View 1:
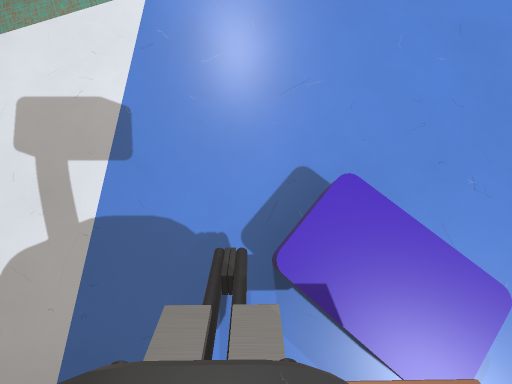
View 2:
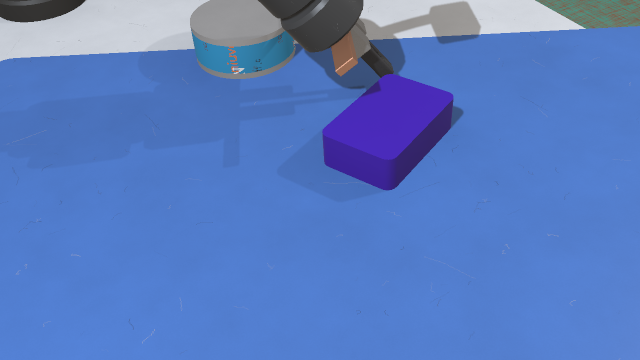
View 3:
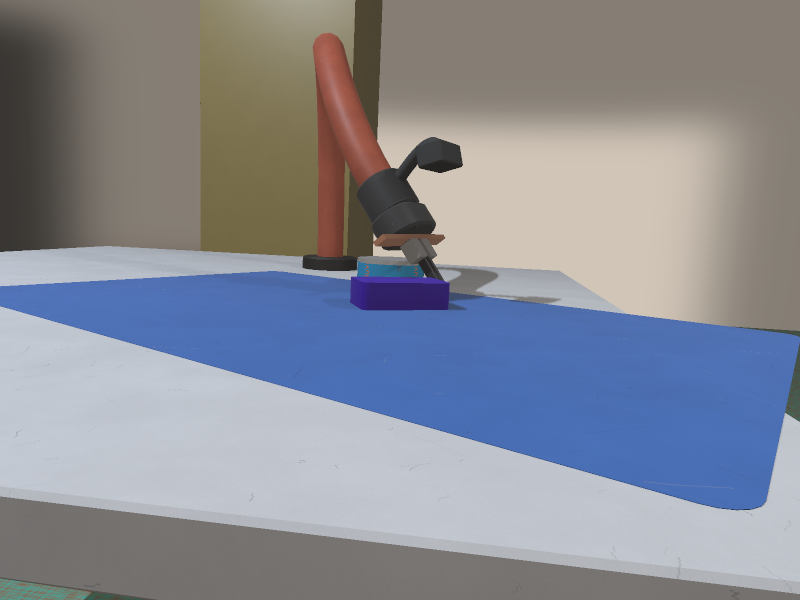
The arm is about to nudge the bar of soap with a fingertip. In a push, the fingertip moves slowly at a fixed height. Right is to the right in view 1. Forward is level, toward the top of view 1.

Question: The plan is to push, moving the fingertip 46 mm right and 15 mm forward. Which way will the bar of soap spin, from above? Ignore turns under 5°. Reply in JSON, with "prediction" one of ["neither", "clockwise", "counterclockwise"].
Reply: {"prediction": "clockwise"}

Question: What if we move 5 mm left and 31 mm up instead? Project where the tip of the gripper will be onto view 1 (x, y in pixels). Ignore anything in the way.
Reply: (209, 256)

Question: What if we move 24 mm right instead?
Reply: (282, 256)

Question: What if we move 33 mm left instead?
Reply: (160, 256)

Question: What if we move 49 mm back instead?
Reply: (228, 376)
